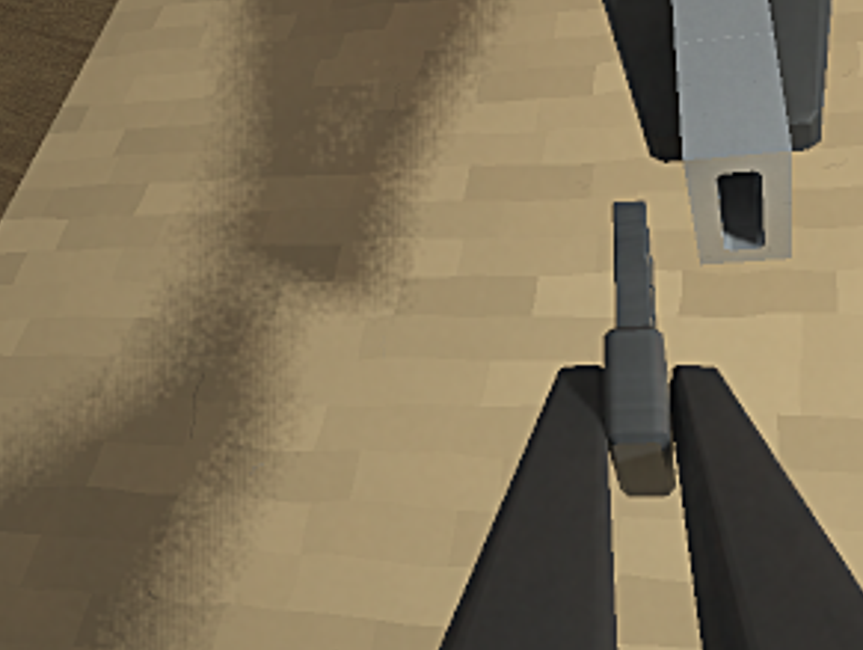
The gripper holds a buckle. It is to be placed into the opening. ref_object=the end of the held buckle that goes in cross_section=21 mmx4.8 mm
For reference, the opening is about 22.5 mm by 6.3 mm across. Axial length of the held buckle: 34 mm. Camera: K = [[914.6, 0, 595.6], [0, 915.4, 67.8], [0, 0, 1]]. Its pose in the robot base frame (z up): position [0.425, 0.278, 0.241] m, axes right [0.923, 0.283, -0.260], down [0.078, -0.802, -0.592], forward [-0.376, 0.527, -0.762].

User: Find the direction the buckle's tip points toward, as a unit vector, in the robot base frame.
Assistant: [-0.31, 0.95, -0.03]

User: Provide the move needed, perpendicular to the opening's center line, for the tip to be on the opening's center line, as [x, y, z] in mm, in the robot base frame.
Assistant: [15.9, 5.0, 1.5]

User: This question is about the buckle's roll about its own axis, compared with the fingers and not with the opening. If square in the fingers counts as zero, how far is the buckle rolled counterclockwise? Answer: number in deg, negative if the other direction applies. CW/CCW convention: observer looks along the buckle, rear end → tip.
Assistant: 7

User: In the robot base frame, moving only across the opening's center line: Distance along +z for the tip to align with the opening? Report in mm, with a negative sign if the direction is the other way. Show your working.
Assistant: Move right ≈ 16.2 mm, along [0.95, 0.29, -0.15]
Move farther from the camera ≈ -4.1 mm, along [-0.14, -0.07, -0.99]
z: 16.2 × -0.15 + -4.1 × -0.99 = 1.6 mm
Final answer: 1.6

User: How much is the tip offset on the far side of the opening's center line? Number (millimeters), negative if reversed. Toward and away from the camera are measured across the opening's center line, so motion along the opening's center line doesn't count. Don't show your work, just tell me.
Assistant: 4.1

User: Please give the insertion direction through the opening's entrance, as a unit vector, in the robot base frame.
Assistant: [-0.29, 0.96, -0.02]

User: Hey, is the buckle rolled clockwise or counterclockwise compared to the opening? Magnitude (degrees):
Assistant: clockwise, 3°

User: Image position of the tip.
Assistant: (634, 234)

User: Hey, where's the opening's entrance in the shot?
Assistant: (741, 213)

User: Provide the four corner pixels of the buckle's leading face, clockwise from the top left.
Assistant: (612, 202), (645, 200), (653, 262), (623, 264)

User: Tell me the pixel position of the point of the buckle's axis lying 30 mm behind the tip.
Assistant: (641, 436)

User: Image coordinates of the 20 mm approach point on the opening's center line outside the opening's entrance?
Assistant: (756, 344)

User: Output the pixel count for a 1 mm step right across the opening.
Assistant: 6.9

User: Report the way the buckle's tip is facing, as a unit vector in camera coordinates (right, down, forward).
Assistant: [-0.01, -0.77, 0.64]

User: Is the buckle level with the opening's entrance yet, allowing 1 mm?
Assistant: yes

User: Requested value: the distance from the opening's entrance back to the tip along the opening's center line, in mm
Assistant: 0.3 mm

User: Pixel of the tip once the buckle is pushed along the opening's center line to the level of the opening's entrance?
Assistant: (634, 232)
